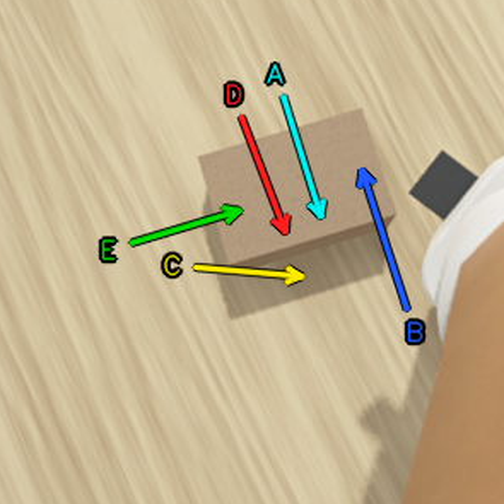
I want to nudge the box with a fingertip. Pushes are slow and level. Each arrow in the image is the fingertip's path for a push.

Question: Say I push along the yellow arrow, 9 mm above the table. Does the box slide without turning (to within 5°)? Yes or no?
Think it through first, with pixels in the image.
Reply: The push goes from [195, 267] to [301, 276].
In the image, it goes mostly right.
The center of mass is at [297, 193]. Projected to the push's height, it's at [297, 198].
The push's line passes below the center of mass.
Pushing right, below the center of mass, turns it counterclockwise.
Answer: No
